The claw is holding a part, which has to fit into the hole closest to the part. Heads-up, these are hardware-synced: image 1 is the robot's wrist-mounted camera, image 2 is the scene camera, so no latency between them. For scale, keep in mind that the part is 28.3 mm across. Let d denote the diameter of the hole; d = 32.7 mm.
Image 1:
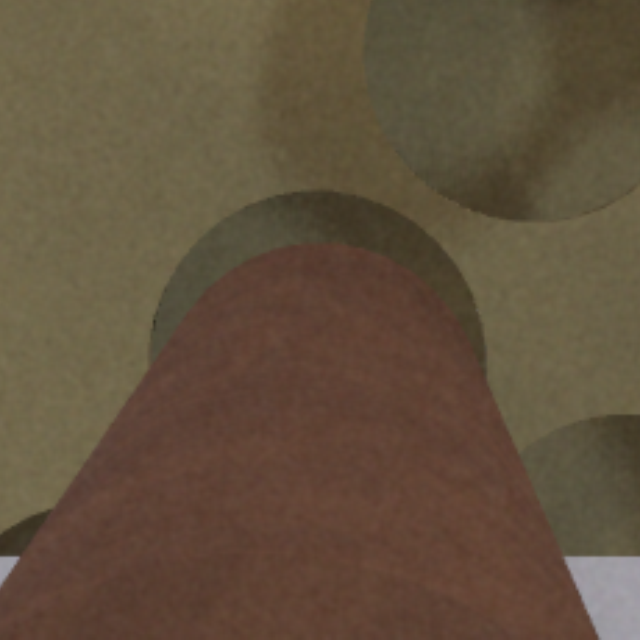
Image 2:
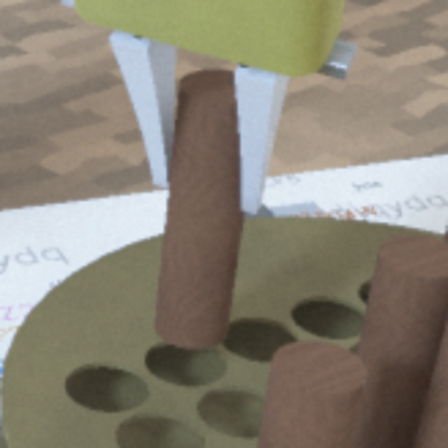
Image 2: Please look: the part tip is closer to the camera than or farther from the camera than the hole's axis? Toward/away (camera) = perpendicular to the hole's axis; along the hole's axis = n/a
Closer

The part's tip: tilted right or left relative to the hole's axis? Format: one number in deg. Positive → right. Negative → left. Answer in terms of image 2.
0.0

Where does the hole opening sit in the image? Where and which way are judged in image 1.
x=317, y=362

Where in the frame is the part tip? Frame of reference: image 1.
x=320, y=408

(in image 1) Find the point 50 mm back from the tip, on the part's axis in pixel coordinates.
x=304, y=577

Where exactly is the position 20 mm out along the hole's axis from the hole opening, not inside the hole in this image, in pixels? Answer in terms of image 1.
x=312, y=401

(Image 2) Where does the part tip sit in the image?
x=190, y=328

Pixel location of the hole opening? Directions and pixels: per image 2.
x=186, y=362

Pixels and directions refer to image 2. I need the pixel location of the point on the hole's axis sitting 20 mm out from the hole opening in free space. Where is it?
x=191, y=319

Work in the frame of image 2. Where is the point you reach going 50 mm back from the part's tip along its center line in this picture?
x=205, y=211

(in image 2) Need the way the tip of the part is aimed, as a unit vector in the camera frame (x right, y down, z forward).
[-0.06, 0.76, 0.65]

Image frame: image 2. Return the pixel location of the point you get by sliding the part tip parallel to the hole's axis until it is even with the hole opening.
x=186, y=364

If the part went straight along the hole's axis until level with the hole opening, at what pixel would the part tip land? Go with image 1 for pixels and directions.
x=323, y=374
